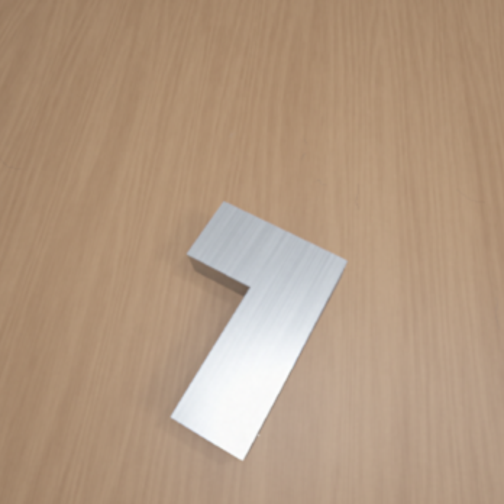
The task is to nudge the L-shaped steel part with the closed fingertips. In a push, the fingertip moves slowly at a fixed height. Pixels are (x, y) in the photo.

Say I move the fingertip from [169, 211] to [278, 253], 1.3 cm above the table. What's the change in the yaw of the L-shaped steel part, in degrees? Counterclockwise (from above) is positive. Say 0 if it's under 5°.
-26
